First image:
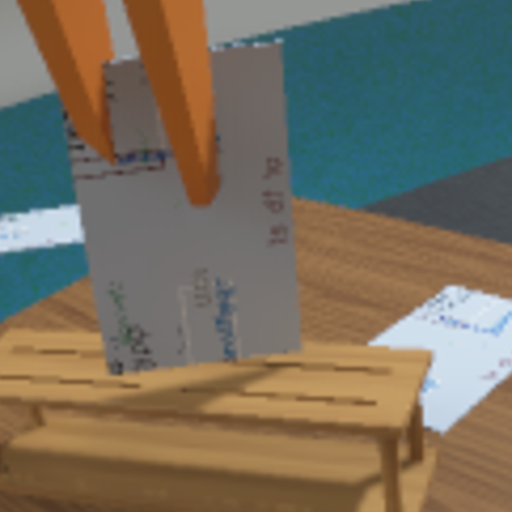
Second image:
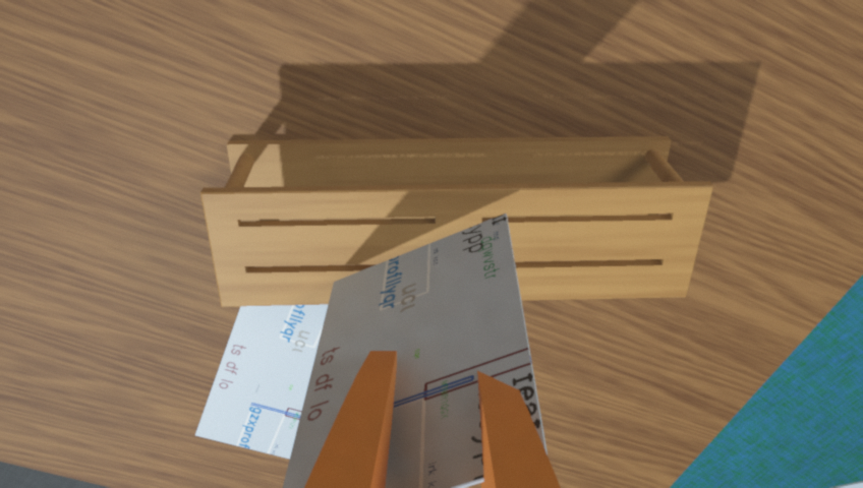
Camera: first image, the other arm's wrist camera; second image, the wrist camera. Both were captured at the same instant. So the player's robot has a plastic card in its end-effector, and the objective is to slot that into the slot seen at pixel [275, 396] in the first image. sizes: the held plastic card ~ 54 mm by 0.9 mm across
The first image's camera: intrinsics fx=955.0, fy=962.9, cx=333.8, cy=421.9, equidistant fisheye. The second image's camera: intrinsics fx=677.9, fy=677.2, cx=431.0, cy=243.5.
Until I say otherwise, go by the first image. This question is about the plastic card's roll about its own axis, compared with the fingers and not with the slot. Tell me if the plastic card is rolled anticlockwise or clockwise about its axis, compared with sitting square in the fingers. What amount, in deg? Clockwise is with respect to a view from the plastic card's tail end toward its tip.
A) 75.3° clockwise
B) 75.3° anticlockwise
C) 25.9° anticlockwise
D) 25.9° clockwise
C

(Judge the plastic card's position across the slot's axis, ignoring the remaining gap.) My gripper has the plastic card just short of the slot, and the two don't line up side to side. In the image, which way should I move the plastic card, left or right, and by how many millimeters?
Right, 17.0 mm

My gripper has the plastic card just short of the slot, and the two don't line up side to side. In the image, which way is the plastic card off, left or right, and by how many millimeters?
Left, 17.0 mm

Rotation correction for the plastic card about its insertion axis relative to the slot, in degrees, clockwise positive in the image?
+25.9

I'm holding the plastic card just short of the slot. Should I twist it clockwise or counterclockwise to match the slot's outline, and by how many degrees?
Clockwise, 25.9 degrees.

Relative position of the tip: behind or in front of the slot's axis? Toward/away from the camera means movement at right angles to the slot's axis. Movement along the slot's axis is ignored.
Behind

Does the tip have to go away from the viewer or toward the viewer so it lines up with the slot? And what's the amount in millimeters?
Toward, 16.2 mm

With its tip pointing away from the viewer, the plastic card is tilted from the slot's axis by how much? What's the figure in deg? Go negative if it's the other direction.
1.5

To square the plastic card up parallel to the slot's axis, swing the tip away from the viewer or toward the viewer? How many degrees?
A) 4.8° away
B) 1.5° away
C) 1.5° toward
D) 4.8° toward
C
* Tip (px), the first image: (205, 362)
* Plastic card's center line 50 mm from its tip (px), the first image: (183, 192)
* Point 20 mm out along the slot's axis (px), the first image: (264, 329)
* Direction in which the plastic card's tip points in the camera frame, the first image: [0.04, 0.82, 0.57]
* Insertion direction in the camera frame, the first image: [0.11, 0.82, 0.56]
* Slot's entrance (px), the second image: (337, 221)
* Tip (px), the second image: (417, 249)
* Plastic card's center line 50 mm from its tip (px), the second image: (410, 367)
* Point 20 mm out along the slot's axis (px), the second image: (331, 259)
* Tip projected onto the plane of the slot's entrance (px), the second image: (417, 241)
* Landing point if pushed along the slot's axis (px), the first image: (208, 377)

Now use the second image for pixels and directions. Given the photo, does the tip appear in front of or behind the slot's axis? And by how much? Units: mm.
Behind, 5.3 mm

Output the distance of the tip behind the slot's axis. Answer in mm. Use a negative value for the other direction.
5.3
